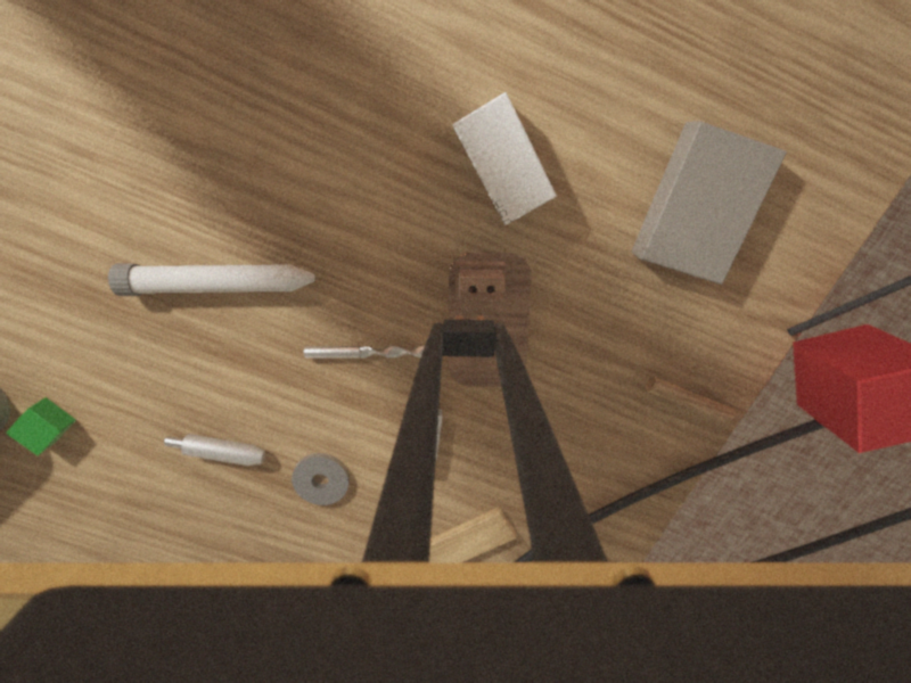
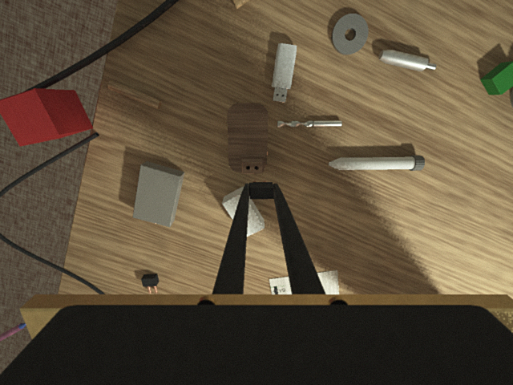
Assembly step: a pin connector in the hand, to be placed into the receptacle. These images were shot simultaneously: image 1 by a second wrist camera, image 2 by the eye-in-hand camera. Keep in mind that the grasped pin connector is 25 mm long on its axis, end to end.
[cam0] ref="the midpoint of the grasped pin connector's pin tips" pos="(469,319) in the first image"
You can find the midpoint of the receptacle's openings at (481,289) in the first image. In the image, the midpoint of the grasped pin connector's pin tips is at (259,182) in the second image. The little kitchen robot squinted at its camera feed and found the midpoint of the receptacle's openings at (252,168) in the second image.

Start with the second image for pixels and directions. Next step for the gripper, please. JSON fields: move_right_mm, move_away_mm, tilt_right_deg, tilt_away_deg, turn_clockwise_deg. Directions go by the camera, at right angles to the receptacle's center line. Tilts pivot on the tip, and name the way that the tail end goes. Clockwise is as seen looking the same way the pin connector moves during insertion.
{"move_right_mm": -6.4, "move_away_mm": -0.3, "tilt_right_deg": -3, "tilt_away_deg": 1, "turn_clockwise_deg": 0}
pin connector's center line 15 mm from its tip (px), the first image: (468,333)
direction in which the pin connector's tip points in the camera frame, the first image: [0.05, -0.36, 0.93]
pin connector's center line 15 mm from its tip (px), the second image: (260,188)
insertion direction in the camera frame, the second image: [0.00, -0.35, 0.94]
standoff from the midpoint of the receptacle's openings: 43 mm
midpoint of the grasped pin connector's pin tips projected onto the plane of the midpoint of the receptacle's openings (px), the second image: (258,168)
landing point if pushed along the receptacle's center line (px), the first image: (467,289)
